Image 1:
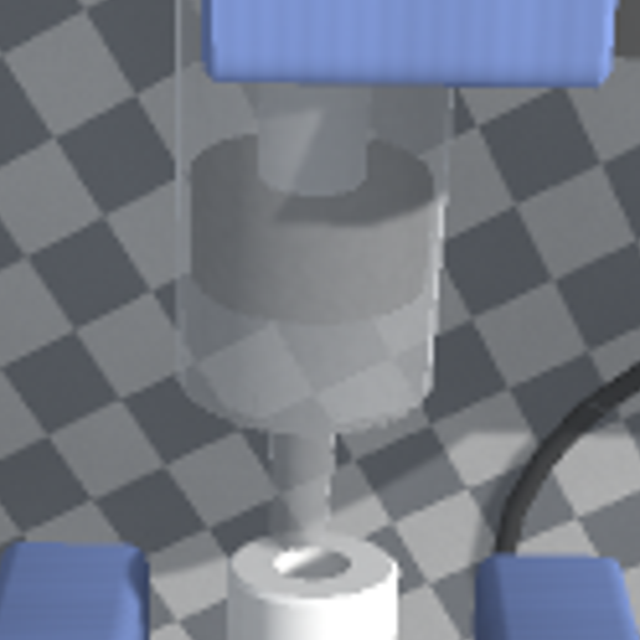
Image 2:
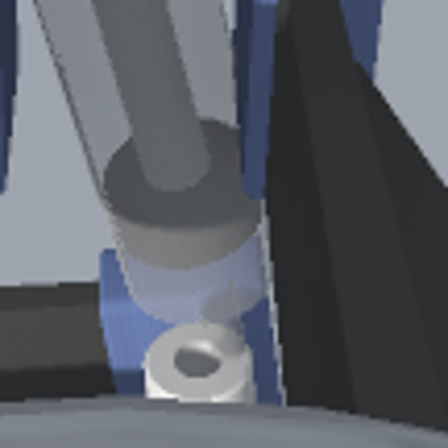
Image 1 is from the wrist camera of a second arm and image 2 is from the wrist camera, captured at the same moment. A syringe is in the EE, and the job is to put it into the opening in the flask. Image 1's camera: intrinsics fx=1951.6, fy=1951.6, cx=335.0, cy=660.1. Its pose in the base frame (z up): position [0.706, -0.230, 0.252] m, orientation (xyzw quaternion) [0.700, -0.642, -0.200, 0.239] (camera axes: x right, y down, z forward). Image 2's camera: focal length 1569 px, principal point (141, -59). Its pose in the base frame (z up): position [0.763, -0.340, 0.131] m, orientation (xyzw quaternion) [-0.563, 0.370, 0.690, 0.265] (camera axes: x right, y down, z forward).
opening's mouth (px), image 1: (312, 563)
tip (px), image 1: (298, 536)
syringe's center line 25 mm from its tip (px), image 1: (312, 165)
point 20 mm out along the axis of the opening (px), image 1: (320, 251)
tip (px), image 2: (229, 347)
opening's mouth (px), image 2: (197, 359)
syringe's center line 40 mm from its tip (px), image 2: (139, 35)
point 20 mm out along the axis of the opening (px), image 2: (185, 209)
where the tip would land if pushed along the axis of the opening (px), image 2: (229, 350)
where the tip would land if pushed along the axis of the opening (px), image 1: (298, 542)

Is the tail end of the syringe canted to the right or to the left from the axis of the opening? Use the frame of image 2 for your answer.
left

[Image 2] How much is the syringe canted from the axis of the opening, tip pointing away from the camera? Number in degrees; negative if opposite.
0.9

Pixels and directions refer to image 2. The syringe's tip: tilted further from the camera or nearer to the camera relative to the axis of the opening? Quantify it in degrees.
further, 0.9°

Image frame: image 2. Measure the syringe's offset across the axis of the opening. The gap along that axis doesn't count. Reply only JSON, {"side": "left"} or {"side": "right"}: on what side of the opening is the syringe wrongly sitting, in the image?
{"side": "right"}

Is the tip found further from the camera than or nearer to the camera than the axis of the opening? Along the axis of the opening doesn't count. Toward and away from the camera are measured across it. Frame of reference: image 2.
further

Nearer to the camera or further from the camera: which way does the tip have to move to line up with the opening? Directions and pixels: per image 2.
nearer
